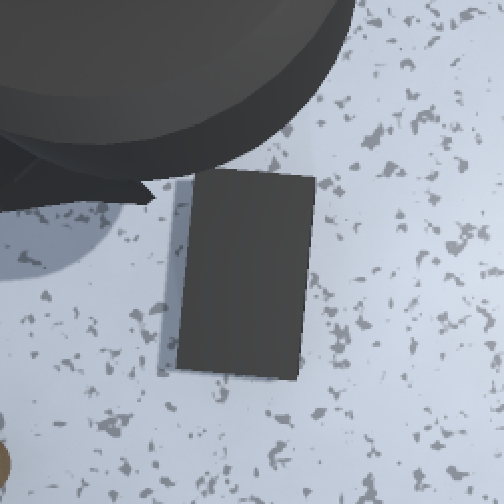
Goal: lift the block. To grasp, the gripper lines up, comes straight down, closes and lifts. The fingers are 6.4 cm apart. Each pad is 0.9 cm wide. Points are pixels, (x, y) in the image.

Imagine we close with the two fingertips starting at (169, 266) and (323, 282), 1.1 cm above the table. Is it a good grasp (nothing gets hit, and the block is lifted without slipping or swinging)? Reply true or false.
true
